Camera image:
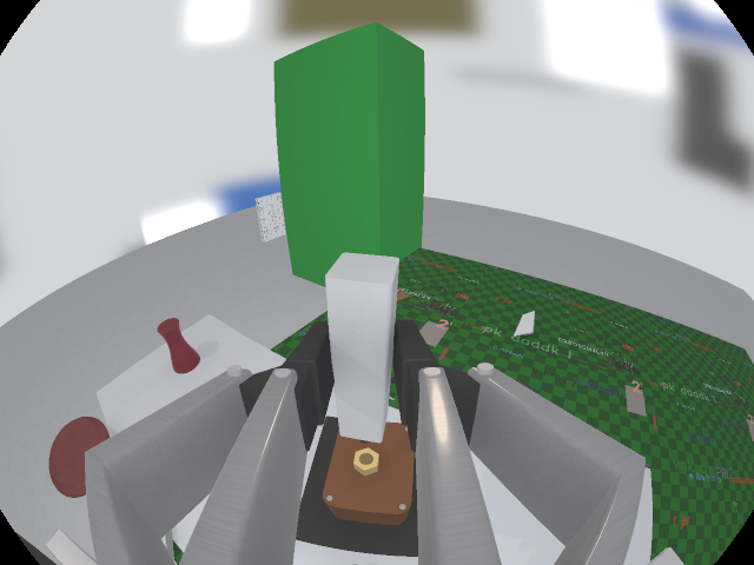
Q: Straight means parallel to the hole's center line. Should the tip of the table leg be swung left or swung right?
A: It should be swung right.
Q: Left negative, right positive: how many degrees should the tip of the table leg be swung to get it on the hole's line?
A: 2.5°
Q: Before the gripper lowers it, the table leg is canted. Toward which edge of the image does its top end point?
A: Right
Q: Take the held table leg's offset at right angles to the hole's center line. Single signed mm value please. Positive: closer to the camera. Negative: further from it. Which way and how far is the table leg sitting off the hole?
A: -6
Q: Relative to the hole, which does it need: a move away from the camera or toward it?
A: toward
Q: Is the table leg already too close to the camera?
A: No
